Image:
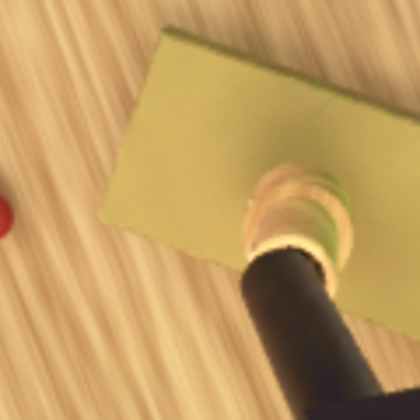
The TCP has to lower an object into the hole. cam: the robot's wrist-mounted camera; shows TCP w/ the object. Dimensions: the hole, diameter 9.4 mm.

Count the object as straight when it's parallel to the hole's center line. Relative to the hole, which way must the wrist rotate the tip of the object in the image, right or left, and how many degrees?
Right, 11 degrees

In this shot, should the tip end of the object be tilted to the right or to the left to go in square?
It should be tilted to the right.

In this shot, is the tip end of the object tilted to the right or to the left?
It's tilted to the left.

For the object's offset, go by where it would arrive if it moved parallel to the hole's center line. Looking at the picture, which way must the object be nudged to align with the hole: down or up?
Down

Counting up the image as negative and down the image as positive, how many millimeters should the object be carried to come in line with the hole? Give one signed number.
+10 mm

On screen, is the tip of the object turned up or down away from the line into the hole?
up

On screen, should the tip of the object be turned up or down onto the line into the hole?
down

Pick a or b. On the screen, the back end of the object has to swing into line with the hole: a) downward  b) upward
b
